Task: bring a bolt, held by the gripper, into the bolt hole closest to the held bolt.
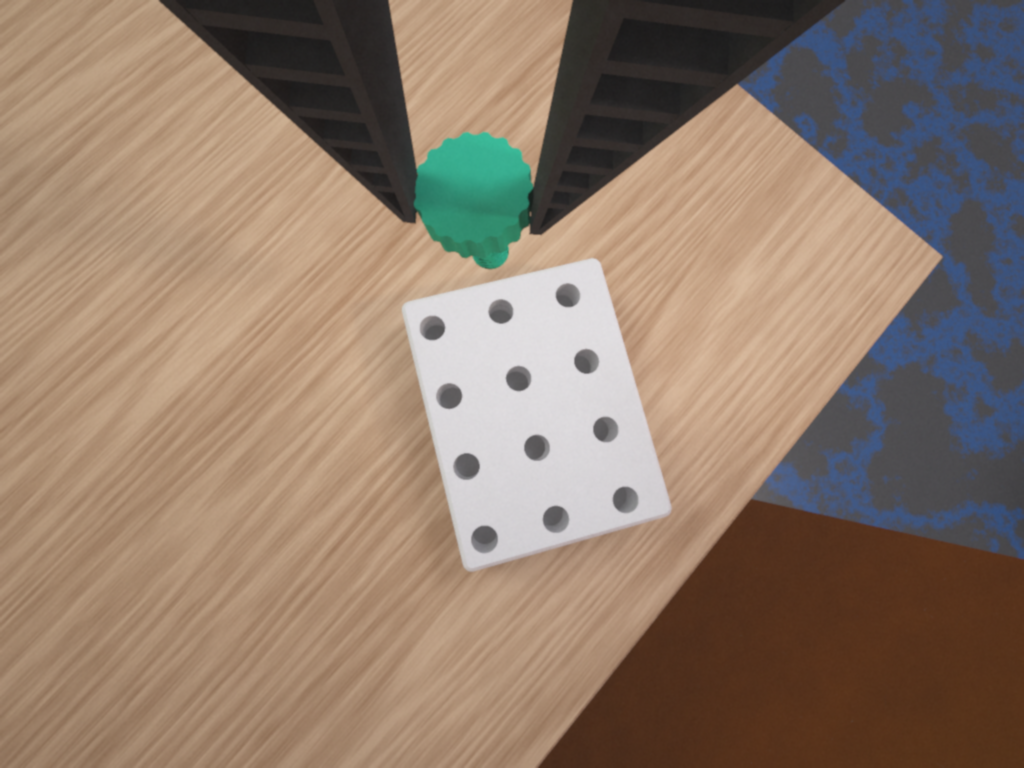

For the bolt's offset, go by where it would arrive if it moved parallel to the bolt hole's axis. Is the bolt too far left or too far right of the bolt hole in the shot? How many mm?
Left, 5 mm

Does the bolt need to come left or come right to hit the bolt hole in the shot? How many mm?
Right, 5 mm

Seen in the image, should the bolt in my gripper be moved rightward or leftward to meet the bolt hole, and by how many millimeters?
Rightward, 5 mm

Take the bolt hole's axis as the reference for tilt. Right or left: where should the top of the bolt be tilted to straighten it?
right

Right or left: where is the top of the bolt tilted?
left

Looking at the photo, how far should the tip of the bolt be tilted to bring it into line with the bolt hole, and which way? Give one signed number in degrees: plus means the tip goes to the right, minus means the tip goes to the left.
-8°

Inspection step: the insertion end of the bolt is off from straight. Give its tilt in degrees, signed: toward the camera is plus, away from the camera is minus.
2°

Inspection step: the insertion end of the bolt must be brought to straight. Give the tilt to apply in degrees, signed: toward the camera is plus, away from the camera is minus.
-2°

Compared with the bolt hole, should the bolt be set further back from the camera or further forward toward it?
Further back

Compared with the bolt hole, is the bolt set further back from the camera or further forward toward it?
Further forward
